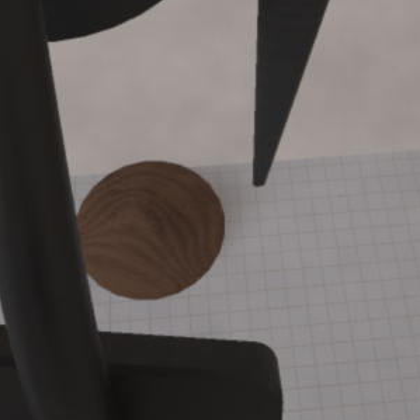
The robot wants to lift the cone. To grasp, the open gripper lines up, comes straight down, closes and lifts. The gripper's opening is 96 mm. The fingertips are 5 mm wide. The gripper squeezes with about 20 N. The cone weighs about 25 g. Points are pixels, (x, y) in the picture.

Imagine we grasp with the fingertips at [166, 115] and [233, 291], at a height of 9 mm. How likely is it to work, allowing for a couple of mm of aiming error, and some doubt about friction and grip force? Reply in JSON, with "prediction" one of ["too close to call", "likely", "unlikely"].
{"prediction": "unlikely"}
